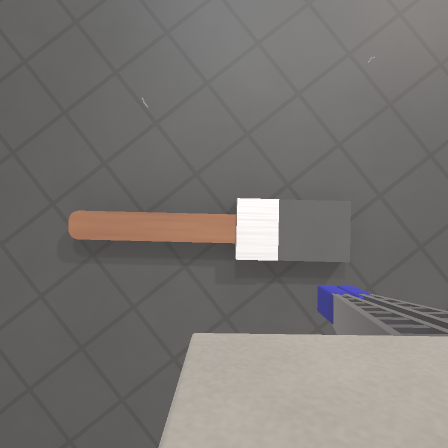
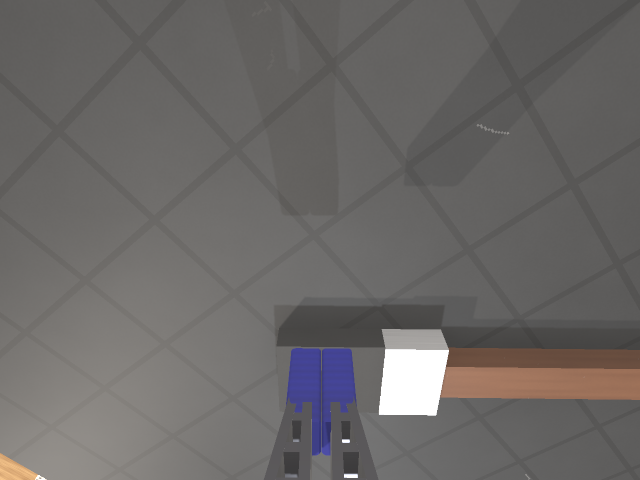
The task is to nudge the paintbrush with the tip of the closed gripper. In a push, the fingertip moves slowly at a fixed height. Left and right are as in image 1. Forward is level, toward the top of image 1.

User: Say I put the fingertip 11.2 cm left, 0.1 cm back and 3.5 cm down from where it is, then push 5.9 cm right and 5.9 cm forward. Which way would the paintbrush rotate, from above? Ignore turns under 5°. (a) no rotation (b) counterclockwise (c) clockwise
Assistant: c
